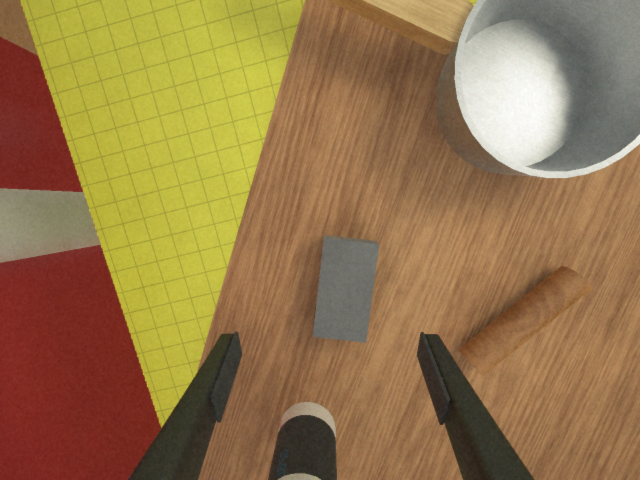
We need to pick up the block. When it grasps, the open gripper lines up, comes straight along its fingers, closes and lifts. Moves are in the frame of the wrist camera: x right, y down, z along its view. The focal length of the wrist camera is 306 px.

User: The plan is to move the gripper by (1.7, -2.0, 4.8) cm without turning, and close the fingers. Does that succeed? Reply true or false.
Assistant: false

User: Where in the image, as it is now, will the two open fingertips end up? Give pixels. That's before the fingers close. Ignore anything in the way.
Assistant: (285, 288) and (421, 288)

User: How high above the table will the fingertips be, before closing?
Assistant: 3.0 cm
